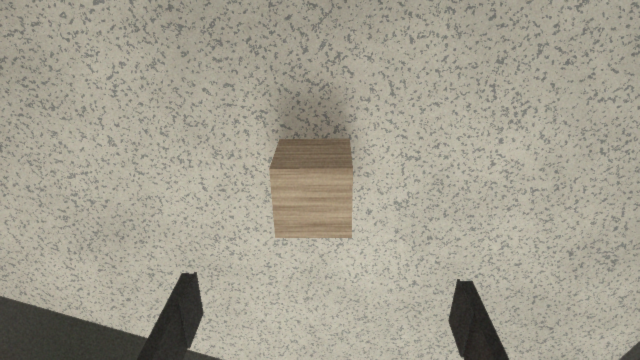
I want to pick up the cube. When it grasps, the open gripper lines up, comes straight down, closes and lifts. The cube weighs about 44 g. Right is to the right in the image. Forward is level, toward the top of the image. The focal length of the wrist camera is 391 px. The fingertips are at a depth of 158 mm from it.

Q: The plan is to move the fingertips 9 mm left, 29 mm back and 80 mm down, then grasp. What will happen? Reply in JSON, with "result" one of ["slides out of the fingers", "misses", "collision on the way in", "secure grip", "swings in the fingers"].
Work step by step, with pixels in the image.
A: Open fingertips: (231, 238) and (395, 242)
Their height above the table: 18 mm
Way in: clear.
Between the pads: nothing. They close 7 mm to the side of it.
Answer: {"result": "misses"}

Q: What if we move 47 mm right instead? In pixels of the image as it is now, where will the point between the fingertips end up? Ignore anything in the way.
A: (442, 299)

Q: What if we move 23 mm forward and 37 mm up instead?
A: (324, 326)

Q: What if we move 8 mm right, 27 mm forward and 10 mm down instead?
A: (347, 227)

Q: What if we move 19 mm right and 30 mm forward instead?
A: (376, 235)
